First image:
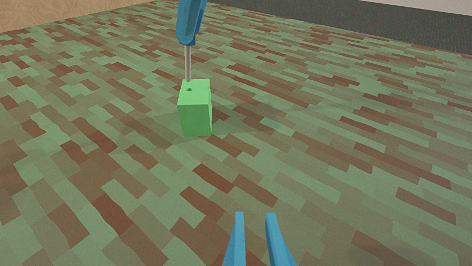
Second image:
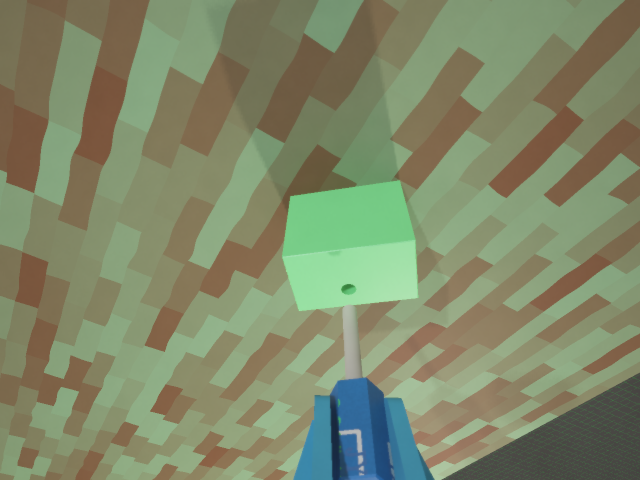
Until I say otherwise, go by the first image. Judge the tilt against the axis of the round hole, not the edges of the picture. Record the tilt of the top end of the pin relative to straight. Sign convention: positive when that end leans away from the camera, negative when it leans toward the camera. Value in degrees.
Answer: -2.9°

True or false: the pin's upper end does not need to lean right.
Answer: true

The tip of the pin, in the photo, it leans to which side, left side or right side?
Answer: left

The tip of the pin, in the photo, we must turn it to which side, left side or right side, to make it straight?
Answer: right
